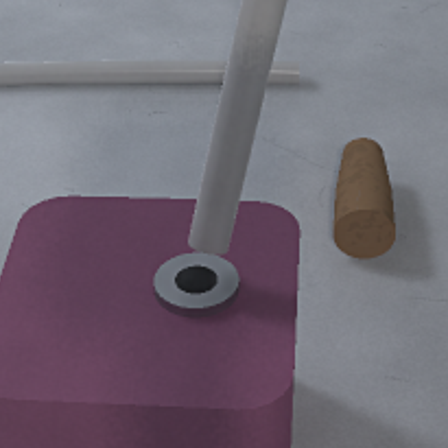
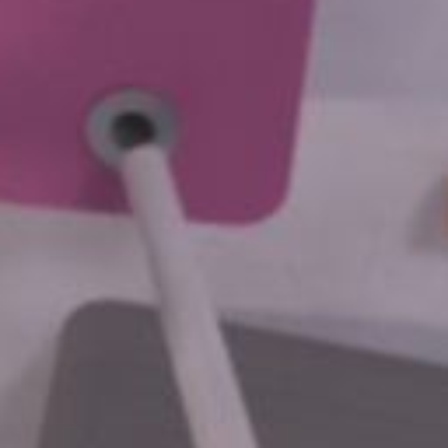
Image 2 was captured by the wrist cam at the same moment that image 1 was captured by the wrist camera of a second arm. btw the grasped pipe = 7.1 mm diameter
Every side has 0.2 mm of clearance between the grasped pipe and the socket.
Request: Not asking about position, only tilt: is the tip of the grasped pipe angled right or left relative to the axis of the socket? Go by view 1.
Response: Left
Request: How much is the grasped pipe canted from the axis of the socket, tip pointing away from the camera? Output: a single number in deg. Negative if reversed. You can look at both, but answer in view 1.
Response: -15
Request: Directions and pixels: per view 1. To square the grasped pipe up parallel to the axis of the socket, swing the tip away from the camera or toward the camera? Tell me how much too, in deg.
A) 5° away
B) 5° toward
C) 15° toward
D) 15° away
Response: D
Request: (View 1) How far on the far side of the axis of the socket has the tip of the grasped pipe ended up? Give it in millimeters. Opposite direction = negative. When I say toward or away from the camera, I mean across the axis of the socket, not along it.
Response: 2
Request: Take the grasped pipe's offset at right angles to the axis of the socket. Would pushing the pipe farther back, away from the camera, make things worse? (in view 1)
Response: Yes
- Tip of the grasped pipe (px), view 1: [208, 245]
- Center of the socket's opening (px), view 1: [196, 279]
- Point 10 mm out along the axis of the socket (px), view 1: [194, 234]
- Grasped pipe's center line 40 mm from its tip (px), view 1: [259, 23]
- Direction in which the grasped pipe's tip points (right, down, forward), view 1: [-0.22, 0.84, 0.49]
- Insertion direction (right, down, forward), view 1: [-0.01, 0.69, 0.72]
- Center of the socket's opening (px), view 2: [132, 131]
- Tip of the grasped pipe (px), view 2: [142, 162]
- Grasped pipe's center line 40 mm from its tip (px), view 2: [204, 373]
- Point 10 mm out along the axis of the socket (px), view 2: [127, 164]
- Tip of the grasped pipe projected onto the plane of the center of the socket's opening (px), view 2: [145, 143]
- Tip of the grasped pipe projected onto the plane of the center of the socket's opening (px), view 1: [208, 271]
